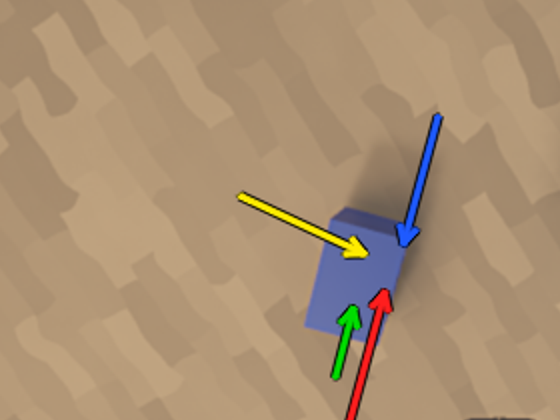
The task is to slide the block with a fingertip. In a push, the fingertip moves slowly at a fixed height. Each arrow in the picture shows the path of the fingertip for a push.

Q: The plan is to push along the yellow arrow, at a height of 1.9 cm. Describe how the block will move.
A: It slides, and turns clockwise by about 45° (seen from above).

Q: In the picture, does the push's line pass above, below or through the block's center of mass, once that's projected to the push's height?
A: Above it

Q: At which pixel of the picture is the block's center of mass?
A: [361, 273]
